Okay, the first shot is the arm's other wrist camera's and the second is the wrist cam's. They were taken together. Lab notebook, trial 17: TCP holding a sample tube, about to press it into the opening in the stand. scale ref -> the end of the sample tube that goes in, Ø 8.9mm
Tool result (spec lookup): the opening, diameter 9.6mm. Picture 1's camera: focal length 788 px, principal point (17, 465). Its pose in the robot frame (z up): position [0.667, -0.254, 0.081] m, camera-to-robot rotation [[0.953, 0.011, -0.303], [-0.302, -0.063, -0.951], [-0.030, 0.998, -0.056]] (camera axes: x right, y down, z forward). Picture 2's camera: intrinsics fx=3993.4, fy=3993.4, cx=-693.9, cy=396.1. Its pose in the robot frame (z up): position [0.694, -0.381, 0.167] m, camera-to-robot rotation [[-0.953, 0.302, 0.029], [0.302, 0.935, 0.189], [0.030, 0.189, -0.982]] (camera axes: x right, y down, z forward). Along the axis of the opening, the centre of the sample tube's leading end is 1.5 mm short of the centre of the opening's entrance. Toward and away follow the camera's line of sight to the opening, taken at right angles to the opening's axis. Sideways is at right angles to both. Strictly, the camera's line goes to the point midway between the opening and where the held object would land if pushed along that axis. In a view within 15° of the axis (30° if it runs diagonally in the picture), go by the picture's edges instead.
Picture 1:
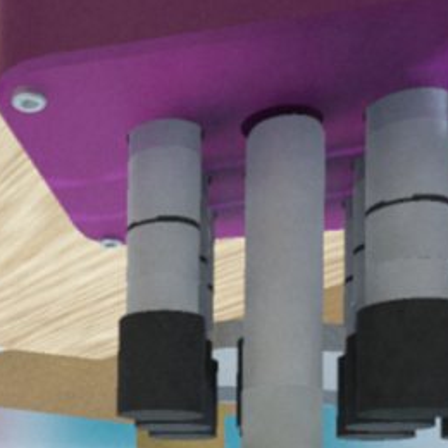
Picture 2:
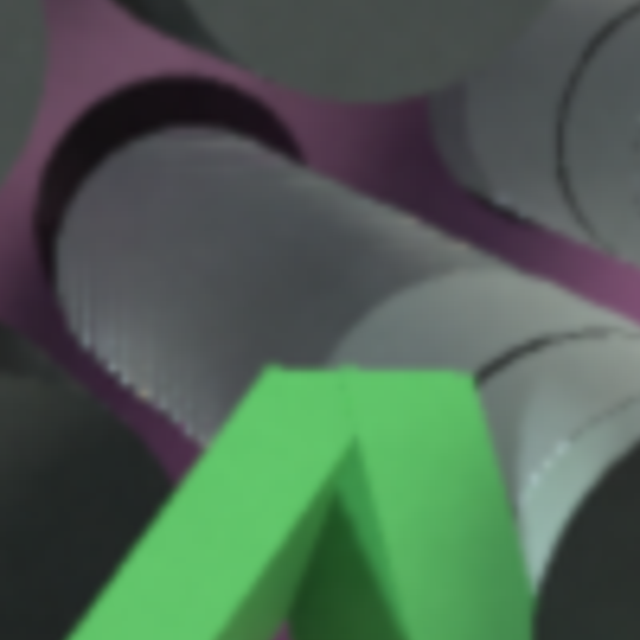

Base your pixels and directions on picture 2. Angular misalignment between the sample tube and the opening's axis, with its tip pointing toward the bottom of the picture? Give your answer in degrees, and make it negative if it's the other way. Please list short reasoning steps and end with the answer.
Tip at (180, 256)
30 mm back along its center line: (459, 432)
If it were straight, that would be at (459, 432)
The difference has a component of 0.0 px toward the bottom of the picture
At about 38.37 px/mm, that's 0.0 / 38.37 = 0.0 mm
Its back end leans asin(0.0 / 30) = 0° that way
So: 0

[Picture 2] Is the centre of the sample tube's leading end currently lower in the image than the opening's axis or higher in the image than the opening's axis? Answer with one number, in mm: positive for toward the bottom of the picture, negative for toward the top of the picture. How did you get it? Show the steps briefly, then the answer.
Tip at (180, 256), opening at (173, 214)
Gap along the axis ≈ 1.5 mm
Pushed straight in, it lands at (170, 249)
Its miss has a component of 32.0 px toward the bottom of the picture
Scale that way ≈ 29.69 px/mm
Offset = 32.0 / 29.69 = 1.1 mm
So: 1.1
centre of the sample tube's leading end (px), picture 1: (285, 131)
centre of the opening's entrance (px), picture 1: (281, 124)
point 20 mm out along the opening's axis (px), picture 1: (279, 286)
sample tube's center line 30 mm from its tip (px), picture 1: (282, 380)
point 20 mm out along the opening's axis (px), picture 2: (340, 313)
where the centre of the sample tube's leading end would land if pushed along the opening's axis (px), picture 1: (285, 119)
